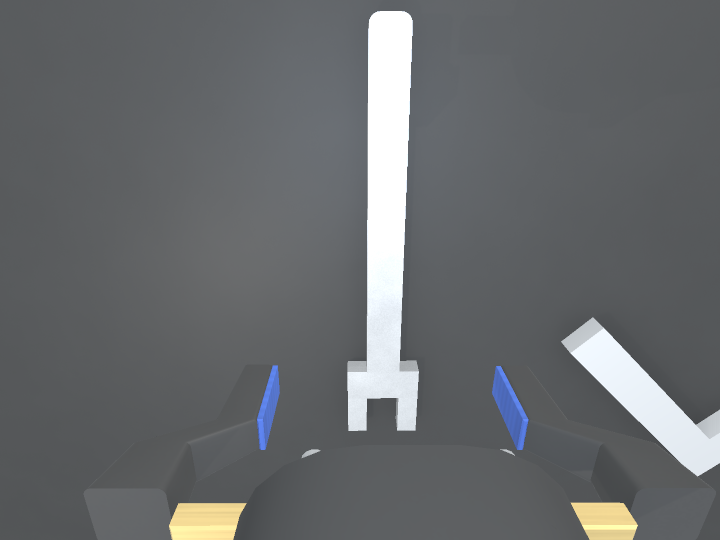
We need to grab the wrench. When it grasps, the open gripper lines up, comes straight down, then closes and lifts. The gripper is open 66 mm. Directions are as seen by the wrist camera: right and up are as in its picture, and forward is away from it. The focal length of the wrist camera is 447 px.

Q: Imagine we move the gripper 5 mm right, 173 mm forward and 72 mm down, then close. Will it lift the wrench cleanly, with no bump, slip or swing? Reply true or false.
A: false

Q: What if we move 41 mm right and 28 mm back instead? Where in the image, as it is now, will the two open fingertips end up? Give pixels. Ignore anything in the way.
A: [426, 406] and [693, 406]

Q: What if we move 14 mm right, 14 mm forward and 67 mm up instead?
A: [328, 169] and [523, 170]
